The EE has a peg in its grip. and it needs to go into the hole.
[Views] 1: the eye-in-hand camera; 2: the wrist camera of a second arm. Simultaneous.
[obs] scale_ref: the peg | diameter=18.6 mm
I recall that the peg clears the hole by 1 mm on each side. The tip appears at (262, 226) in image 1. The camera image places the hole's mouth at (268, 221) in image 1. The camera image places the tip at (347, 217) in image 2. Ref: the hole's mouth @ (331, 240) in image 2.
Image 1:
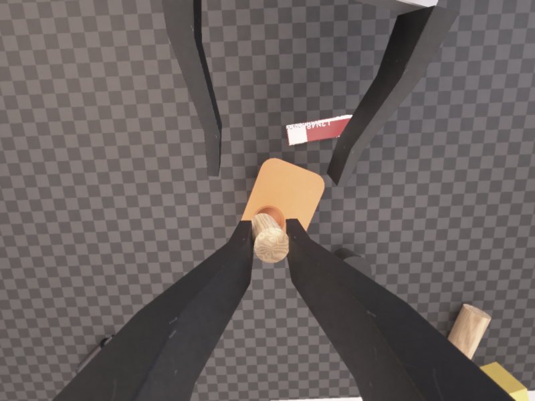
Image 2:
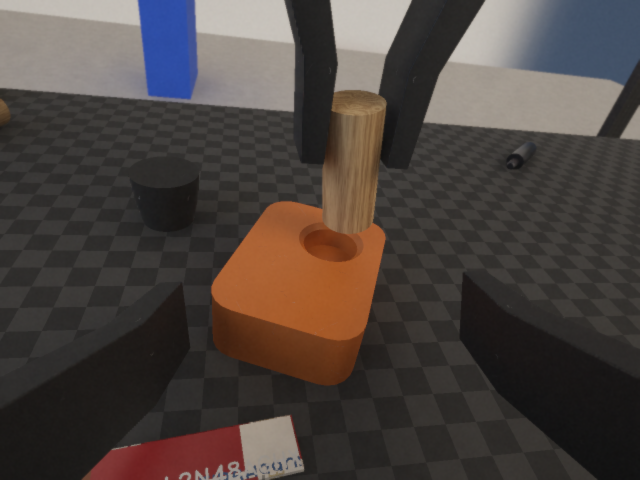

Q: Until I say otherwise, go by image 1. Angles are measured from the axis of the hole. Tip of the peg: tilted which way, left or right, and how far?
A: 8° to the left
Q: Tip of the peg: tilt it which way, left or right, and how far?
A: 8° to the right
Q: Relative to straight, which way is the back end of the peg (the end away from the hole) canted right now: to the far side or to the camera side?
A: Camera side
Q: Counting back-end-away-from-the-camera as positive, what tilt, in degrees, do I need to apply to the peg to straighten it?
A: 4 degrees
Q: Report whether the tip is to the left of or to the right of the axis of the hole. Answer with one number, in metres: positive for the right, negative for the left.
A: -0.0045
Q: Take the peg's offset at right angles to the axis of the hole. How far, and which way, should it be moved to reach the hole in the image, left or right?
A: 4.5 mm right
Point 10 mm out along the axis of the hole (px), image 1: (268, 225)
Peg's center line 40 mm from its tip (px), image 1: (271, 243)
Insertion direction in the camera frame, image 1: [0.00, -0.18, 0.98]
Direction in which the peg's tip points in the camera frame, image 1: [-0.14, -0.11, 0.98]
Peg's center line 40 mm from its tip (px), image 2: (354, 112)
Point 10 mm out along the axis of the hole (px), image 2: (335, 218)
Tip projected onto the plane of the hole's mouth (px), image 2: (342, 240)
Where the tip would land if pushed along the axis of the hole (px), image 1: (262, 222)
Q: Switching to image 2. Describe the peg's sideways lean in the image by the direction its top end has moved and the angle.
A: Left, 7°
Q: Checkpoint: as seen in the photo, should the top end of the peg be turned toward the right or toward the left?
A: right
